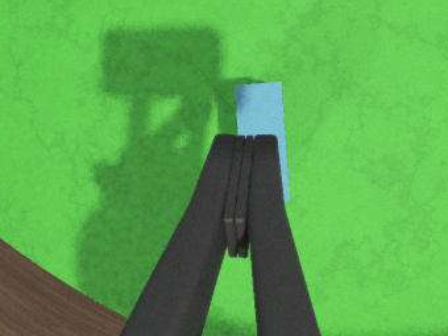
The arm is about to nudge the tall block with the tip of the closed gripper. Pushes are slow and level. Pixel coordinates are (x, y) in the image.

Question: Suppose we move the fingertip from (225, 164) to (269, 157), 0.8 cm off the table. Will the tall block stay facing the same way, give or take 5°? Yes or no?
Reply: No
